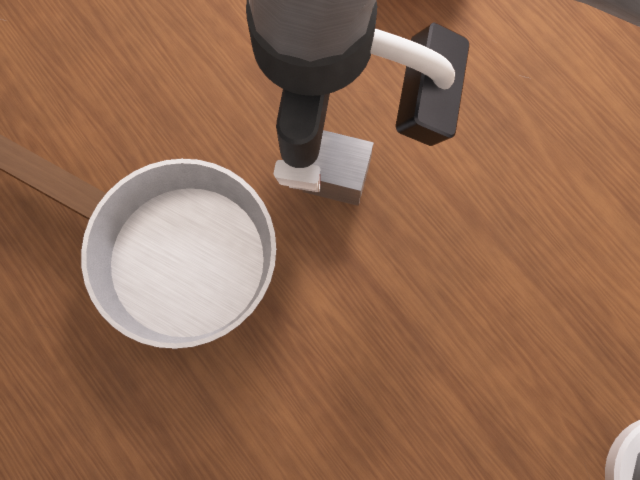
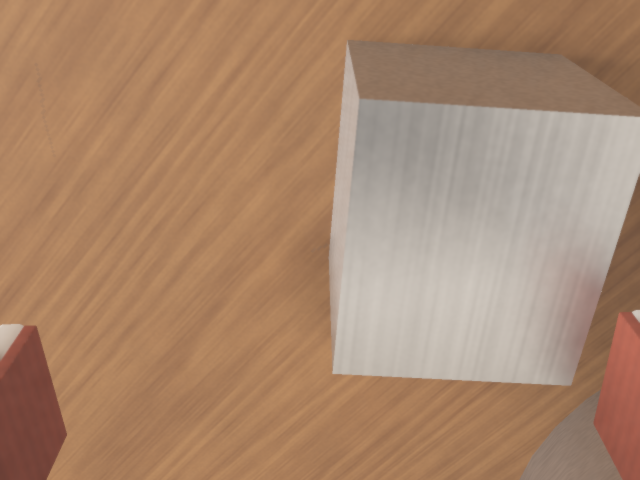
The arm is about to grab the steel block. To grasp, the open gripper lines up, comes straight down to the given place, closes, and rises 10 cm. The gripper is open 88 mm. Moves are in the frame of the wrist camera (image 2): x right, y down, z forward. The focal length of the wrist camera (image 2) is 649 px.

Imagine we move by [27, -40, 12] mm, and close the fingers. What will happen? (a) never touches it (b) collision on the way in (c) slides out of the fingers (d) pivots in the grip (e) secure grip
e

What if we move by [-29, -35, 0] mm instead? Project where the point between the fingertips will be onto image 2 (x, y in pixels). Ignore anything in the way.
[148, 157]

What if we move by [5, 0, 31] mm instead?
[349, 343]
